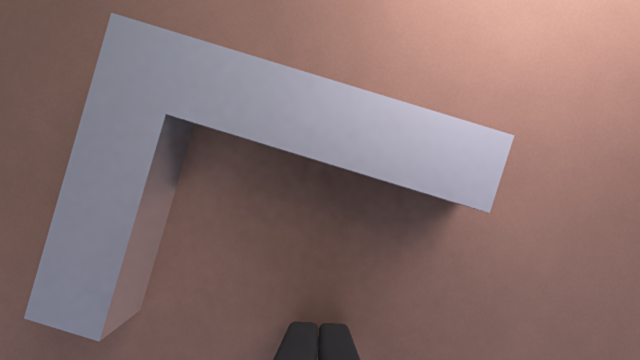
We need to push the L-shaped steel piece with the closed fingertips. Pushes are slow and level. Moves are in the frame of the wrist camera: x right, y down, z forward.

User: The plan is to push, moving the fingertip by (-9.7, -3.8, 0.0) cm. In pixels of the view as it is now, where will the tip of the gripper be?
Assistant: (21, 224)

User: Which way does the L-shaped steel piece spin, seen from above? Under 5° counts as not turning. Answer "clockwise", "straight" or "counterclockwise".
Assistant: clockwise

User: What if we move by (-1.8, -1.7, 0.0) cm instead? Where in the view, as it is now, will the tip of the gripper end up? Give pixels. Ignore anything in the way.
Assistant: (262, 288)
